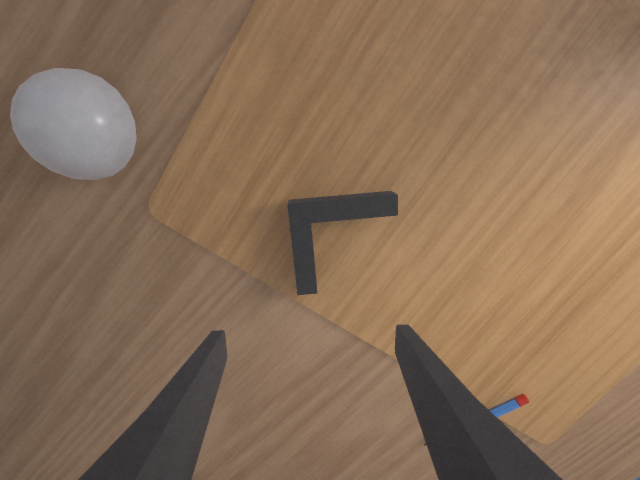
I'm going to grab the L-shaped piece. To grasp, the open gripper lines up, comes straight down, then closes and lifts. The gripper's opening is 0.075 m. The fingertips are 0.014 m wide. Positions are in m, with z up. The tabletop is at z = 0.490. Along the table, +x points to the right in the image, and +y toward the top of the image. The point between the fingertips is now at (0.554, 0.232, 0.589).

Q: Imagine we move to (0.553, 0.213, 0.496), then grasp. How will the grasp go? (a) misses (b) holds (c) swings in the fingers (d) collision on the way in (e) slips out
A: b
